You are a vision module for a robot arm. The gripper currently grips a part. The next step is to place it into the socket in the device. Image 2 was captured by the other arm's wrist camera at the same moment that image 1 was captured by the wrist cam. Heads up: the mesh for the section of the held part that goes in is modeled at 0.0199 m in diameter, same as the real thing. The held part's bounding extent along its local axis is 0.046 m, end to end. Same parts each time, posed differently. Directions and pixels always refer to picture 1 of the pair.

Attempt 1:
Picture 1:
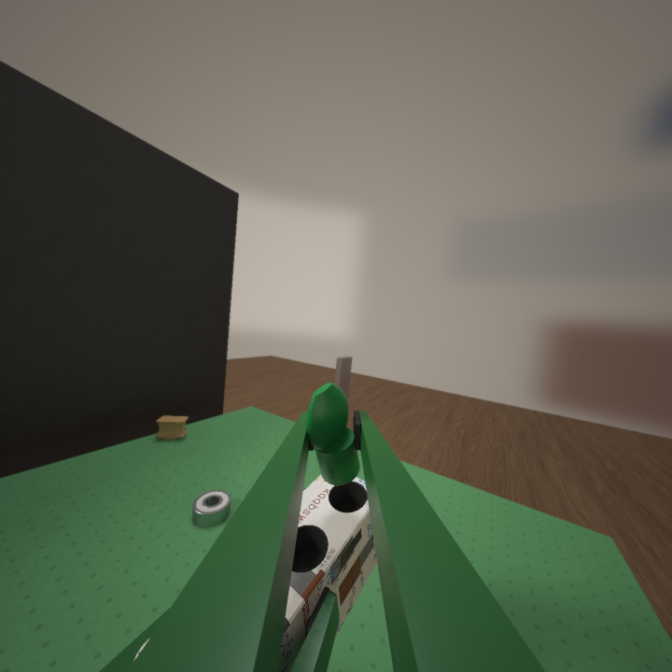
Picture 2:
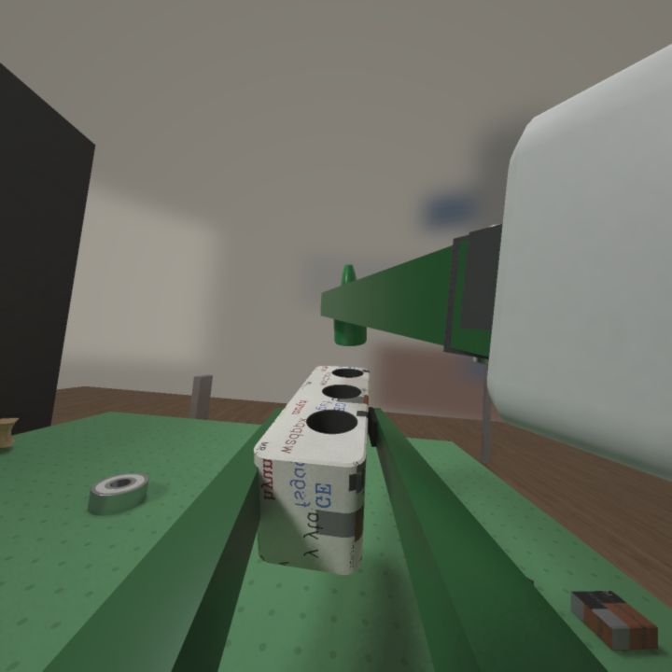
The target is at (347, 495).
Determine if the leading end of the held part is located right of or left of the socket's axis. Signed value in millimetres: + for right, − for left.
-2.5

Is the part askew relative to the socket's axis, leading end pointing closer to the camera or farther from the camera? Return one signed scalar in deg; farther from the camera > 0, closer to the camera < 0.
4

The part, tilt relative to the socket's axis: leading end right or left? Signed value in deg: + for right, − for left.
6

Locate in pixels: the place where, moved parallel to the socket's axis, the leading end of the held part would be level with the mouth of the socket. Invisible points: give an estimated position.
(343, 505)

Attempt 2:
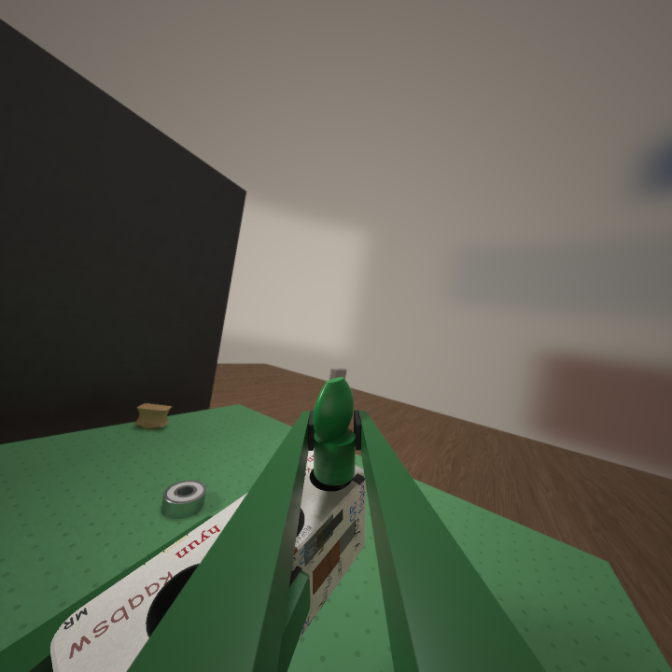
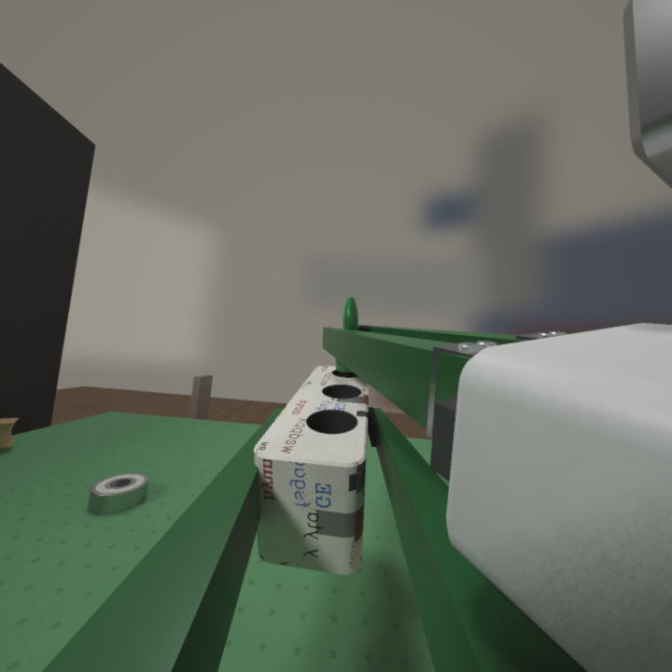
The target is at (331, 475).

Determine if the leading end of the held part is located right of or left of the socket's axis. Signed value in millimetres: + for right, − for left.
1.6

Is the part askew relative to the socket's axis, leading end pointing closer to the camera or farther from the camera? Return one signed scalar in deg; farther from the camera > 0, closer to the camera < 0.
-4

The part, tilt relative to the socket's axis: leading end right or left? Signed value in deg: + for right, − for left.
-1

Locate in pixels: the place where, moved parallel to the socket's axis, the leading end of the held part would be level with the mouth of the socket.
(334, 477)

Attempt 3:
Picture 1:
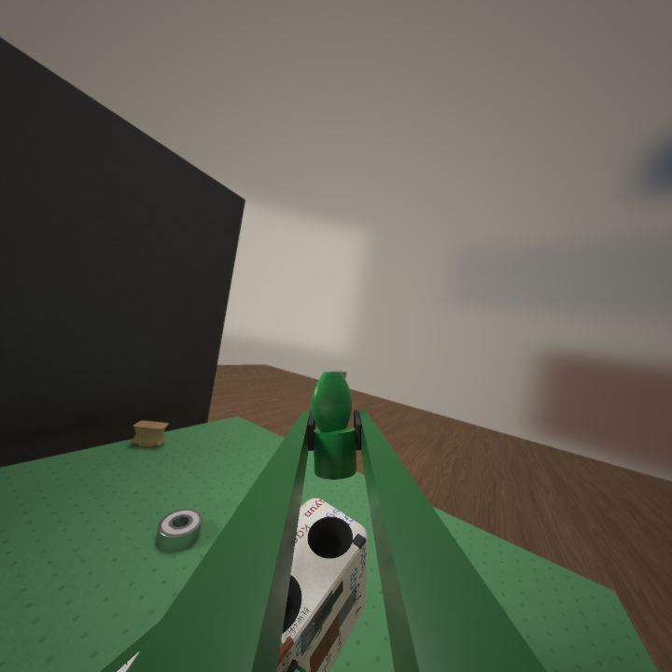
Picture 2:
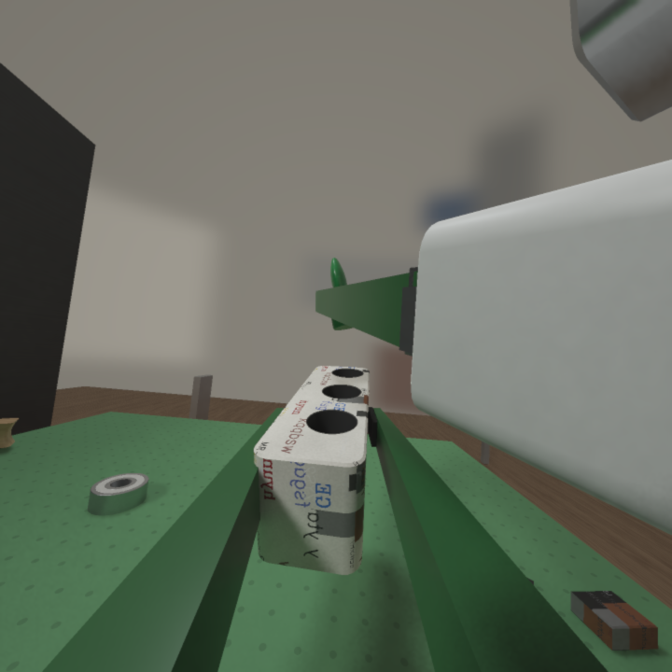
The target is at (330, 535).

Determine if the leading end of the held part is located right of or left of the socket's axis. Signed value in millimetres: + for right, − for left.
2.7

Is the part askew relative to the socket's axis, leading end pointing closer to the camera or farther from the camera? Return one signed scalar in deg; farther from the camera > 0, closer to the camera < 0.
-20

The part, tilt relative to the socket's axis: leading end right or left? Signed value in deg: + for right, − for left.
2

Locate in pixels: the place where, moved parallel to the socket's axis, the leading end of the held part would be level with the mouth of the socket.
(335, 526)

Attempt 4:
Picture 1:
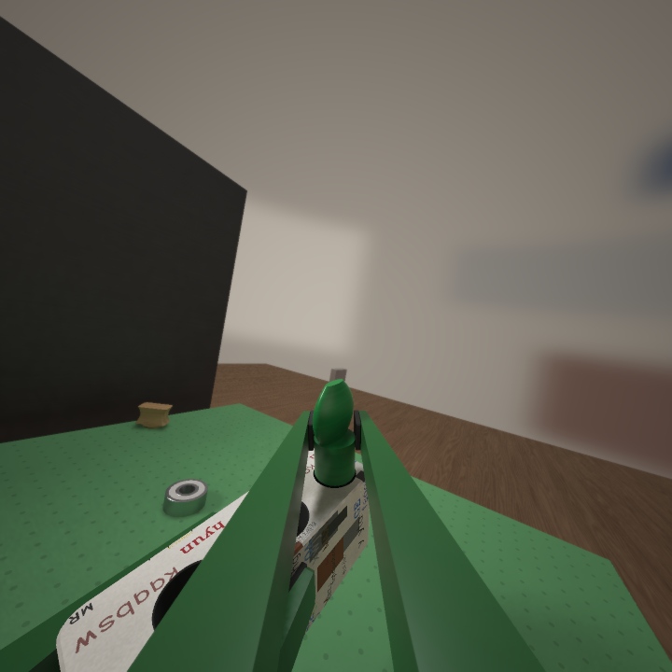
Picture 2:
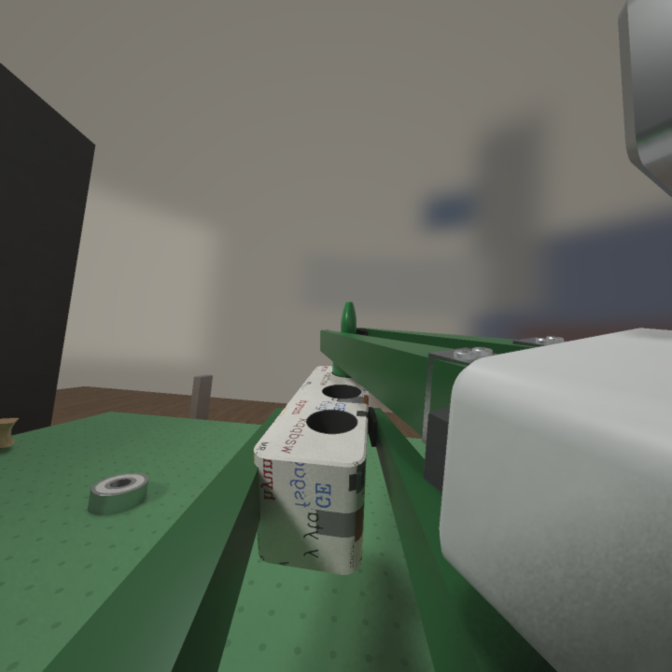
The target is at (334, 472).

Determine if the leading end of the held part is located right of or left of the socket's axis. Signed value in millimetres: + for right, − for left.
0.0

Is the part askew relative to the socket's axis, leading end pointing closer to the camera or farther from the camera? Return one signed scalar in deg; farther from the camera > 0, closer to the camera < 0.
0

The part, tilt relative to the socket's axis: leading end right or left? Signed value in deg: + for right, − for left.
0

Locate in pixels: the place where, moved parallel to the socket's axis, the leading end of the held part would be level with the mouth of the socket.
(334, 472)

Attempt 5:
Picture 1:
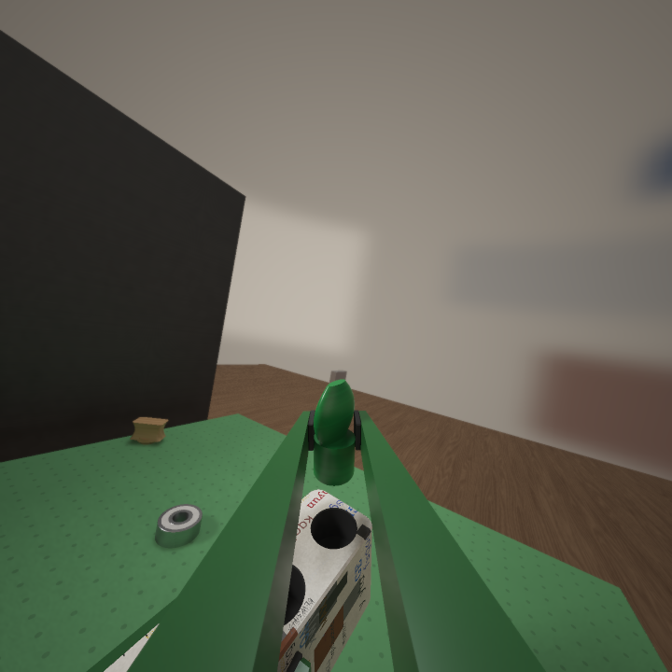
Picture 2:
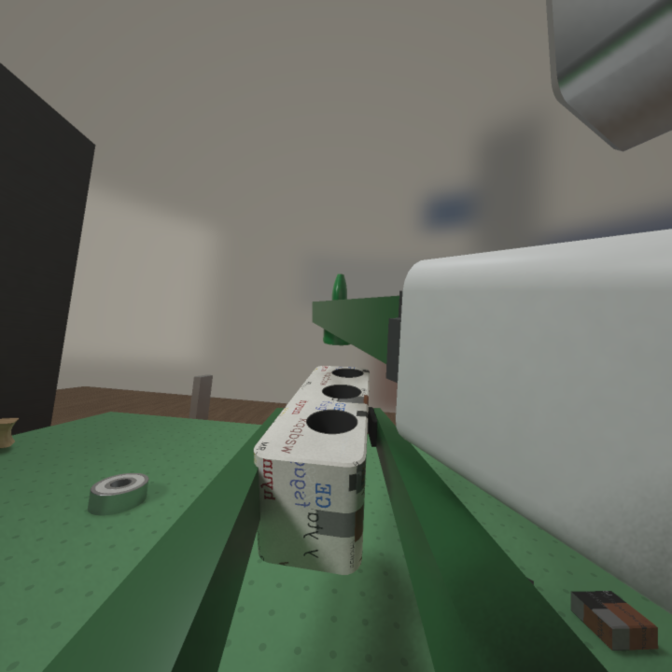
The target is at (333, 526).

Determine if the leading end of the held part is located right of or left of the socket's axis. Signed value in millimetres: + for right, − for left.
0.0

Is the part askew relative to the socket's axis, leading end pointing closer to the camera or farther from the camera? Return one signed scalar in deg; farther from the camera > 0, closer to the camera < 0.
0

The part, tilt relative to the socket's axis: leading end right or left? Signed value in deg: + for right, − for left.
-2

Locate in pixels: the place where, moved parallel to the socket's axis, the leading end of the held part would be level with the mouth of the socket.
(333, 502)

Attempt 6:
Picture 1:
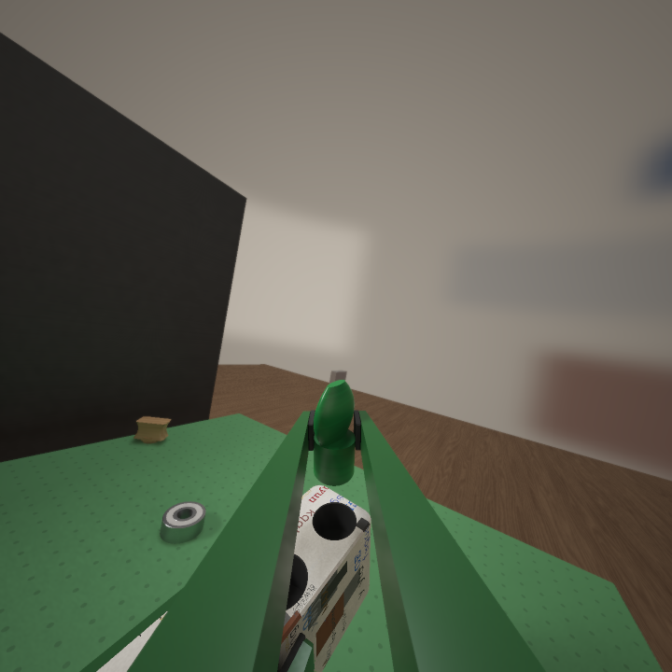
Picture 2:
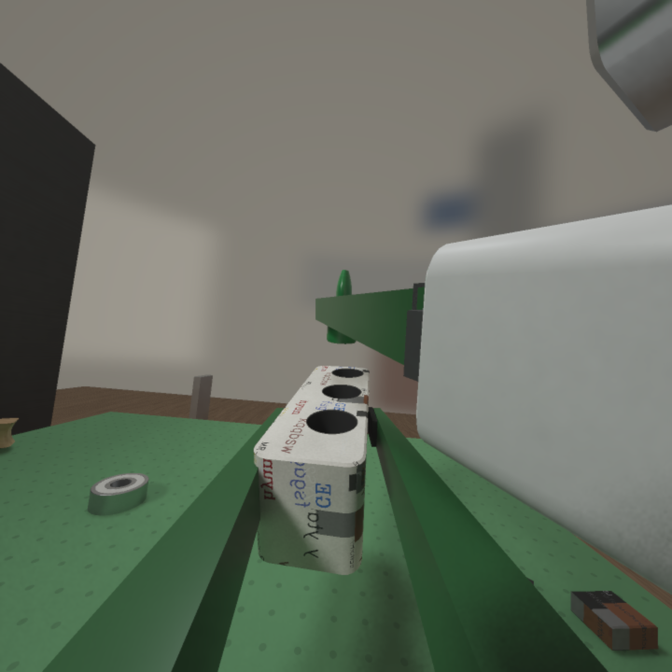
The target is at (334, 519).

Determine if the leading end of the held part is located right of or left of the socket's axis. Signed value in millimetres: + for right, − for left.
-0.3

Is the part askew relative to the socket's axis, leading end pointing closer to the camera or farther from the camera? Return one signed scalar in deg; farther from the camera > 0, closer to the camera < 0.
1

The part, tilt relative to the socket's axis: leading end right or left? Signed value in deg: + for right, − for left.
-2

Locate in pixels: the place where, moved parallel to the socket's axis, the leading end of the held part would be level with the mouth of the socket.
(333, 506)
